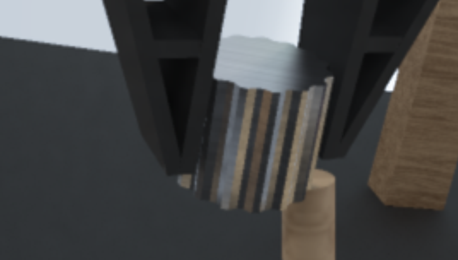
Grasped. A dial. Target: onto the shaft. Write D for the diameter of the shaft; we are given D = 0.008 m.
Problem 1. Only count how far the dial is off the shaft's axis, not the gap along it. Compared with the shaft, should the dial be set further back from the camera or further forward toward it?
Further back
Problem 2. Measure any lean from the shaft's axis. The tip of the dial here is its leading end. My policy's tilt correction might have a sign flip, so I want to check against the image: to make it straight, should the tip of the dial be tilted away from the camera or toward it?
The tip should be tilted toward the camera.
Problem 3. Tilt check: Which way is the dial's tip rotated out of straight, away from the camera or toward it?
The tip is rotated 8° away from the camera.
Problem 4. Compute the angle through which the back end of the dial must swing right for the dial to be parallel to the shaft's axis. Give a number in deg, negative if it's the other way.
-10
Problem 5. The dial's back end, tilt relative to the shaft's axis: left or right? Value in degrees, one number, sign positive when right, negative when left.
10
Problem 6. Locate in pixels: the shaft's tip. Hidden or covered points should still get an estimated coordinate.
(308, 178)
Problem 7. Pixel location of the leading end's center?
(243, 174)
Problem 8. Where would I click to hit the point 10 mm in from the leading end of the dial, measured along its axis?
(253, 111)
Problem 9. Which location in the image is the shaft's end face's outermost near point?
(309, 189)
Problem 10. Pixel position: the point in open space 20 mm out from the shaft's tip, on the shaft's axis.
(308, 47)
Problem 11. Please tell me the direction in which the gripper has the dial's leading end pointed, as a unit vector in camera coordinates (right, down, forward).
[-0.18, 0.93, 0.33]
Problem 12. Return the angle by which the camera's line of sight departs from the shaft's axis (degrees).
68
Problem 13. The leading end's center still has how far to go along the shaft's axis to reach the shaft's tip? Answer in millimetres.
2.9 mm
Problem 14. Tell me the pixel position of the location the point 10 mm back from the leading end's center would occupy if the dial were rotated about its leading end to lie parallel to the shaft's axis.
(241, 106)
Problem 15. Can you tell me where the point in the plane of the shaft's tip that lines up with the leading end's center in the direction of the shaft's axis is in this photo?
(243, 193)
